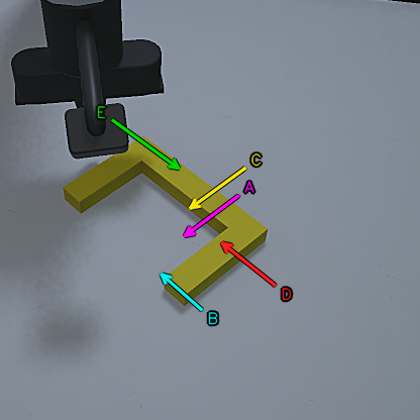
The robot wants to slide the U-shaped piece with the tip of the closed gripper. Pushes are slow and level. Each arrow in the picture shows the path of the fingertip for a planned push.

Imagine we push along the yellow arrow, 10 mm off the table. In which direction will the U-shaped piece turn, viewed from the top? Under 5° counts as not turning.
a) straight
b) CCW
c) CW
c
